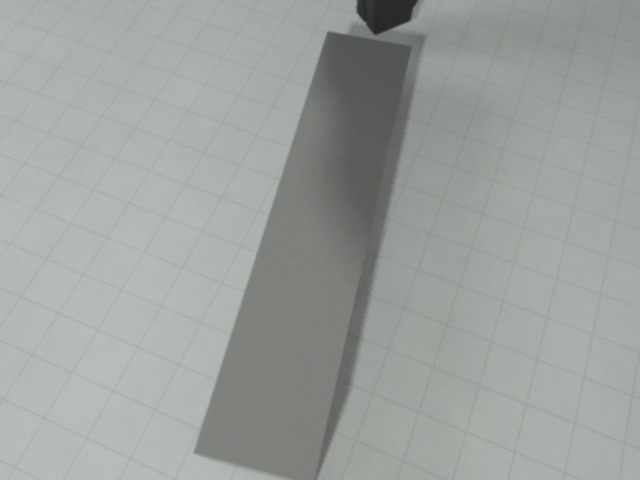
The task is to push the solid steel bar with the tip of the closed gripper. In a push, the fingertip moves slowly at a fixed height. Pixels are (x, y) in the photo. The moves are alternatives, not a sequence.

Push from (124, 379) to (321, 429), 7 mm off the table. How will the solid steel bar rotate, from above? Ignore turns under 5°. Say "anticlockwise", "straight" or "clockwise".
anticlockwise

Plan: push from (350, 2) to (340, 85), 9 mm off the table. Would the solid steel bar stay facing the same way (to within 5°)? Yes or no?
Yes
